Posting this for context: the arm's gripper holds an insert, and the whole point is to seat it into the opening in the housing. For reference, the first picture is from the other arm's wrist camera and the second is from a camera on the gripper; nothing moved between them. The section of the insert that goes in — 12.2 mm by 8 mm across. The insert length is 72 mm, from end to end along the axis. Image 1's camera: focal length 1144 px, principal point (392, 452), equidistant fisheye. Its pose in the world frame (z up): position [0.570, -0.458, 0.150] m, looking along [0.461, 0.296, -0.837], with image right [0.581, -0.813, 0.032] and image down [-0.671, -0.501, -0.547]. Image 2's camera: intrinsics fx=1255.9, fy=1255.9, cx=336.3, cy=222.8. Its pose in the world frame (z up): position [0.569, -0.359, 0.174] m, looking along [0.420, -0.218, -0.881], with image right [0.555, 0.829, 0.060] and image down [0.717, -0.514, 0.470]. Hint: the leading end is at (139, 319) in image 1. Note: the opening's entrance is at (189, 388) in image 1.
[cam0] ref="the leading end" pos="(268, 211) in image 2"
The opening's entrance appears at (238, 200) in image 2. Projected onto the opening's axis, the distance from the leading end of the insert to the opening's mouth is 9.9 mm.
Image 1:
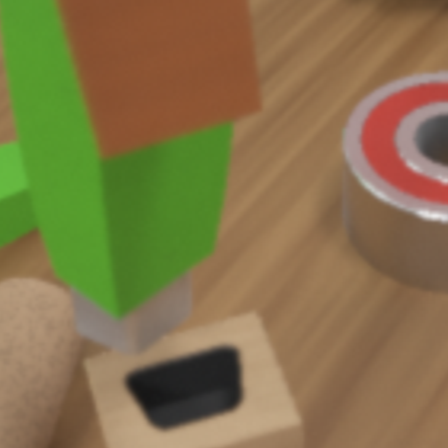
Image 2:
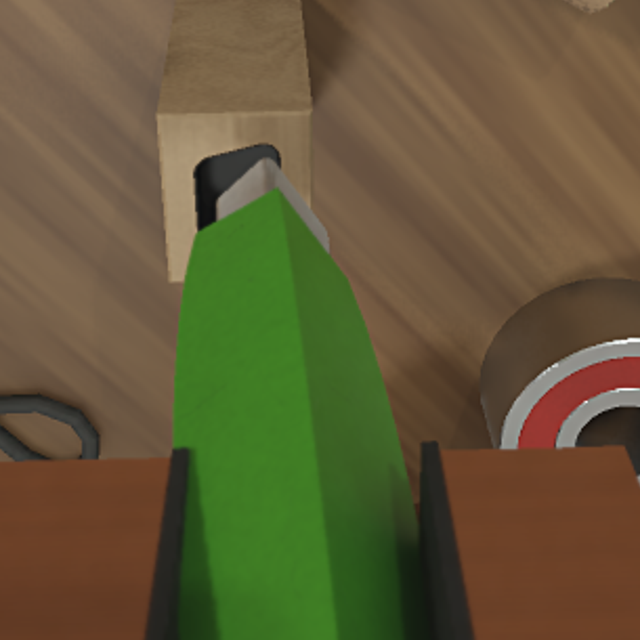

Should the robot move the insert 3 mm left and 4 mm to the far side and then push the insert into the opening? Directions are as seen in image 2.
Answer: Not yet. Swing the insert's rear end 3° left and 6° to the near side, pivoting on its leading end. Roll it 31° clockwise, as seen from its rear end. Then make that move, and slide it straight in.
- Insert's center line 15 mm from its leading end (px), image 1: (132, 213)
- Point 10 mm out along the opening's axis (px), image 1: (178, 332)
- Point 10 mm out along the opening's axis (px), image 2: (237, 243)
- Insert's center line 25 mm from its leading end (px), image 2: (285, 365)
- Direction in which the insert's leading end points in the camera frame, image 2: [-0.10, -0.56, 0.82]
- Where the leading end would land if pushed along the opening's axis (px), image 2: (267, 171)
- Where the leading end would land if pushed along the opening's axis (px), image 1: (151, 374)
